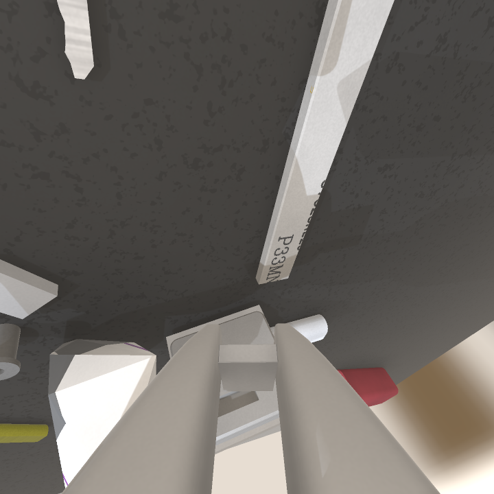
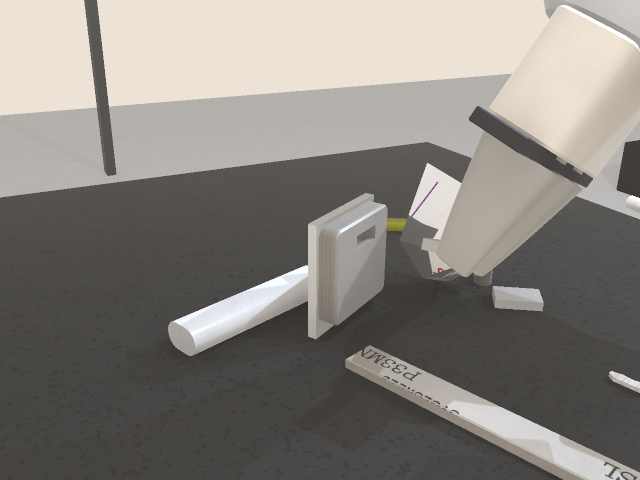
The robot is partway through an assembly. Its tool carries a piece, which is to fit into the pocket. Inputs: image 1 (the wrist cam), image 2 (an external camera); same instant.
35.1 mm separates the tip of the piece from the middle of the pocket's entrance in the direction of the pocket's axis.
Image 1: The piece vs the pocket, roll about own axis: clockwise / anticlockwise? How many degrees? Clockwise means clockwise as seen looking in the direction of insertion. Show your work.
Across its tip, its midline runs from (224, 383) to (272, 383)
Matched to the pocket, that would run from (225, 392) to (270, 374)
So it's rolled about 20° clockwise
=> 20 degrees clockwise
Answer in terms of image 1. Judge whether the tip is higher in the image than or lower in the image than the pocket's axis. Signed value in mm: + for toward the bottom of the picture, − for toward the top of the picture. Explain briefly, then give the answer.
Tip at (248, 383), pocket at (235, 399)
Gap along the axis ≈ 35.1 mm
Pushed straight in, it lands at (250, 410)
Its miss has a component of 10.6 px toward the bottom of the picture
Scale that way ≈ 2.53 px/mm
Offset = 10.6 / 2.53 = 4.2 mm
=> 4.2
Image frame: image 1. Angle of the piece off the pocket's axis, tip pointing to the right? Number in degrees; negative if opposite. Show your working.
Tip at (248, 383)
20 mm back along its center line: (248, 360)
If it were straight, that would be at (246, 360)
The difference has a component of 1.6 px to the right
At about 3.42 px/mm, that's 1.6 / 3.42 = 0.5 mm
Its back end leans asin(0.5 / 20) = 1° that way, so its tip points to the left
=> -1
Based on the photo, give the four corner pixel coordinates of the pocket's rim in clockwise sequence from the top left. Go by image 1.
(212, 399), (252, 382), (259, 400), (217, 417)
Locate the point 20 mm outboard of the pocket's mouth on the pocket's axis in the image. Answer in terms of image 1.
(232, 384)
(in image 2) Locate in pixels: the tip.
(428, 244)
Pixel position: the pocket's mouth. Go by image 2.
(366, 237)
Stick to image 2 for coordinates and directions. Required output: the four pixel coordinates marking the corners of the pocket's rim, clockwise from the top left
(357, 236), (375, 224), (375, 238), (356, 250)
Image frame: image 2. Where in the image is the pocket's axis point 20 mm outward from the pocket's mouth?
(402, 246)
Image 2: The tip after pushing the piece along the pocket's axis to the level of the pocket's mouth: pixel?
(362, 228)
